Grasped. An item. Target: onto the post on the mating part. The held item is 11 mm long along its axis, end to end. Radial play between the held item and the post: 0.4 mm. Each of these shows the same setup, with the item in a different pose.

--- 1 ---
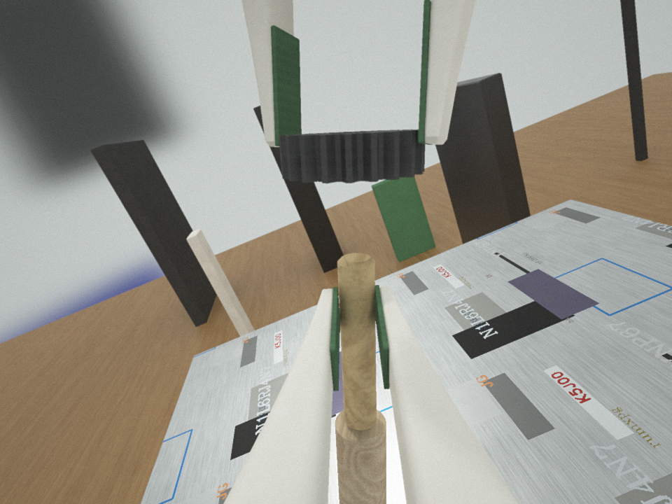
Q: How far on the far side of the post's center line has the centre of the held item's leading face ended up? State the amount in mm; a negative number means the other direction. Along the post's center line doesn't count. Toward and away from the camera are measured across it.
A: -4

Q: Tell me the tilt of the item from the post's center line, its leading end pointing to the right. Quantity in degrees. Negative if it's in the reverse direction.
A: 0

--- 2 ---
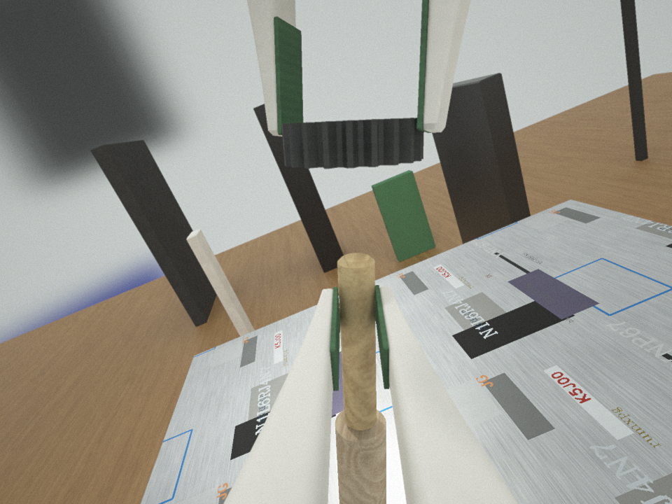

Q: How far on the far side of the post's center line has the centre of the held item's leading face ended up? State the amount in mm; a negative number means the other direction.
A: 0

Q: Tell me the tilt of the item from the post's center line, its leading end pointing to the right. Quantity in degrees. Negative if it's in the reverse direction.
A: 0

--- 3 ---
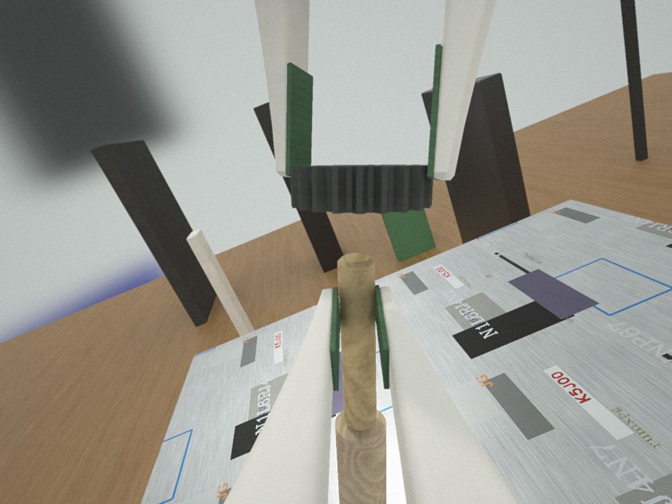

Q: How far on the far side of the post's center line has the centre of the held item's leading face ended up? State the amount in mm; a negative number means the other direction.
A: -5

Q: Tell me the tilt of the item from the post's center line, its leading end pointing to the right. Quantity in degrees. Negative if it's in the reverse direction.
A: -2

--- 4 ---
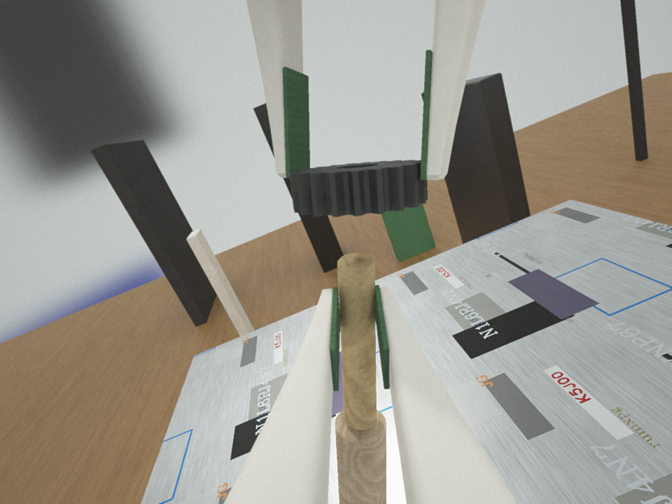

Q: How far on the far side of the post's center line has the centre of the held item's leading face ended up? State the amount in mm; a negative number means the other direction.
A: 0

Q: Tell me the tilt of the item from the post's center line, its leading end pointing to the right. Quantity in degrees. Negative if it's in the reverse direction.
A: 3
